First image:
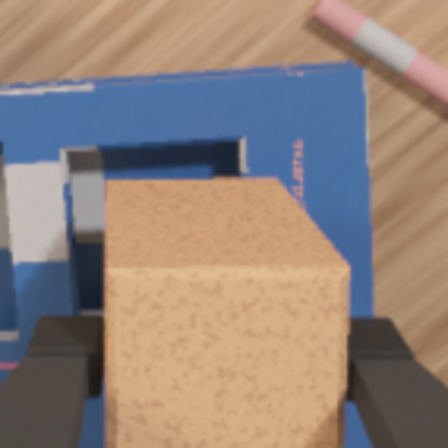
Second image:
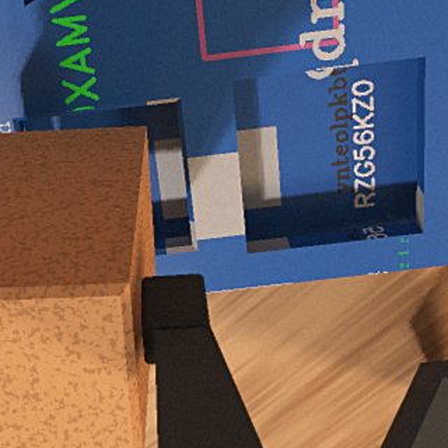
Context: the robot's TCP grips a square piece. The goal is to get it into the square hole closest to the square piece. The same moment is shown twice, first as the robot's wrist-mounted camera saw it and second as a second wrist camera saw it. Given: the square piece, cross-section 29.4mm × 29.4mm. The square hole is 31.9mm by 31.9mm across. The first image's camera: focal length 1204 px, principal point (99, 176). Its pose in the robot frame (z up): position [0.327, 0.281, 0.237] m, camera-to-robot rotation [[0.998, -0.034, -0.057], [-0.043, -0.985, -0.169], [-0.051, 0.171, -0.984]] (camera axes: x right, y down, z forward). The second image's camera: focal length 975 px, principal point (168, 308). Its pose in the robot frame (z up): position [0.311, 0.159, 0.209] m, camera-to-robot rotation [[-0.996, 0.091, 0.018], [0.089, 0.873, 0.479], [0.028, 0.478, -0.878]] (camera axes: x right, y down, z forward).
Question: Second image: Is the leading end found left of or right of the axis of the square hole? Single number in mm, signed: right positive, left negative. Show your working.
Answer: Leading end at (76, 199), square hole at (108, 187)
Gap along the axis ≈ 11.8 mm
Pushed straight in, it lands at (79, 177)
Its miss has a component of 29.6 px left
Scale that way ≈ 4.85 px/mm
Offset = 29.6 / 4.85 = 6.1 mm
Answer: -6.1
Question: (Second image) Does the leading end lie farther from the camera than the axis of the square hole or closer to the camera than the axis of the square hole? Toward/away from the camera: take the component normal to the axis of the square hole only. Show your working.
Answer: The second image: leading end at (76, 199), square hole at (108, 187)
The first image: leading end at (190, 260), square hole at (157, 232)
Let g be the gap along the axis, d the offset away from the second image's camera, and s the offset to the right in the second image
s ≈ -6.1 mm
In the second image it looks 3.0 mm out along the axis: 0.37 g + 0.93 d + 0.04 s = 3.0
In the first image it looks 4.8 mm out along the axis: 0.22 g - 0.96 d - 0.17 s = 4.8
Solving: g = 11.8 mm, d = -1.2 mm
Answer: Closer
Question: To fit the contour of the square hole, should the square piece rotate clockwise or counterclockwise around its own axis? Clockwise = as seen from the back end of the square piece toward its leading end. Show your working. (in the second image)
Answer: Across its leading end, its midline runs from (8, 202) to (145, 196)
Matched to the square hole, that would run from (8, 206) to (144, 192)
So it's rolled about 4° clockwise
Answer: Counterclockwise
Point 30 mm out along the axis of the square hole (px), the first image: (157, 273)
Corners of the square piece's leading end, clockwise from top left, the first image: (113, 185), (269, 184), (266, 334), (113, 335)
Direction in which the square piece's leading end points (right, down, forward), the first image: [0.01, -0.17, 0.99]
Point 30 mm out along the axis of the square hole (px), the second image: (104, 248)
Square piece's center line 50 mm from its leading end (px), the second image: (44, 328)
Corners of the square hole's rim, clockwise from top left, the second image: (18, 122), (176, 103), (192, 247), (46, 264)
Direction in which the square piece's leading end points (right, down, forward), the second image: [0.02, -0.49, 0.87]
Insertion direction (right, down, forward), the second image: [-0.03, -0.48, 0.88]
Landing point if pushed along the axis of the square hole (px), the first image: (189, 245)
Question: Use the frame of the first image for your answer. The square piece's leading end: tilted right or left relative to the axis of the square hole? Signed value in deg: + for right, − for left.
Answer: -3
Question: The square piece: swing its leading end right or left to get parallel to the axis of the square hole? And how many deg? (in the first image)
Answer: Right, 3°
